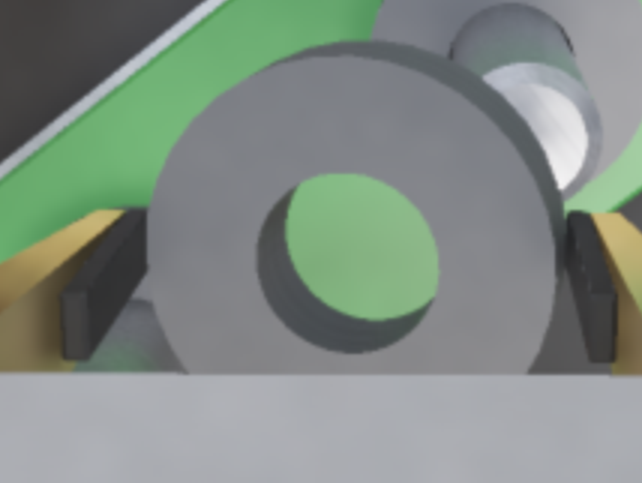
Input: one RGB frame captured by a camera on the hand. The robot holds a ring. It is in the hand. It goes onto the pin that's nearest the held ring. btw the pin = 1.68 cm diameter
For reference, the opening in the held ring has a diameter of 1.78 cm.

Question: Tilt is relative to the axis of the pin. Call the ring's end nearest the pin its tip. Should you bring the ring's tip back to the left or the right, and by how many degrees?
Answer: The left, 10°
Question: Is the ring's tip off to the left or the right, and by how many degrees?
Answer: The right, 10°
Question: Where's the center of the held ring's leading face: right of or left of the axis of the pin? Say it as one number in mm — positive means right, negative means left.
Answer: -16.4
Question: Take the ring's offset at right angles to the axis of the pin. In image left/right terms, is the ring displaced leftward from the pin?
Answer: Yes
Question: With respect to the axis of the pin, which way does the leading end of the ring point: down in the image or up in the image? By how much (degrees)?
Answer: 0°
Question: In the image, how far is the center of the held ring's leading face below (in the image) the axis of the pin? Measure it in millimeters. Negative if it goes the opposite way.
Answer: 6.7
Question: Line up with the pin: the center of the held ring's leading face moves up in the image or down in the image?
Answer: Up
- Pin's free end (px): (527, 142)
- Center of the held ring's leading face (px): (371, 235)
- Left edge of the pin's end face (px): (469, 142)
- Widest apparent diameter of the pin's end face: 117 px
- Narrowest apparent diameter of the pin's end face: 114 px
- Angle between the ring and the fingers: 10°
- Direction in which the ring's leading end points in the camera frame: [0.16, -0.24, 0.96]
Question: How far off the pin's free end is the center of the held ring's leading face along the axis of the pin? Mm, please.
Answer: Hard to tell when looking along the axis: probably 5 to 24 mm. A side view would help.
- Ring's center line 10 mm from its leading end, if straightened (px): (366, 261)
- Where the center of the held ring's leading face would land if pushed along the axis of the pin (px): (377, 203)
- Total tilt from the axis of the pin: 10°
